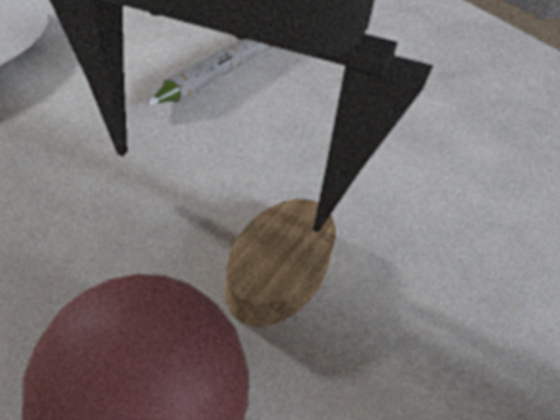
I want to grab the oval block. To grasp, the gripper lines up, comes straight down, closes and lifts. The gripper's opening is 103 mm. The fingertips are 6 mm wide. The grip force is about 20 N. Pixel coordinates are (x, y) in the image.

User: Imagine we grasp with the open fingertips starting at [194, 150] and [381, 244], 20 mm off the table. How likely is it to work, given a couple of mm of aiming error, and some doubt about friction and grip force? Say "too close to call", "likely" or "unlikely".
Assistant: unlikely
